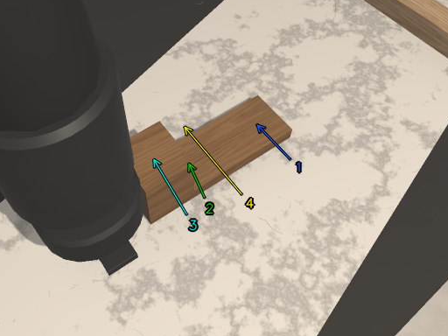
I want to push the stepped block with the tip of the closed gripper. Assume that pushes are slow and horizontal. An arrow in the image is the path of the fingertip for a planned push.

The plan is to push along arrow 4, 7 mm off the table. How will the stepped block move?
It slides, and turns counterclockwise by about 55° (seen from above).
